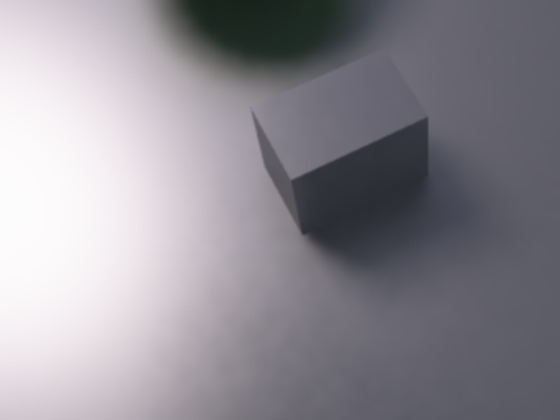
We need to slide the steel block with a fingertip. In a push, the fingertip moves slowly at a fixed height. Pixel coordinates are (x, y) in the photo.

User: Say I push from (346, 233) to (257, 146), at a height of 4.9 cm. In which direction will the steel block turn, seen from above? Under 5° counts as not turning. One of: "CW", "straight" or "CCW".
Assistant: CW
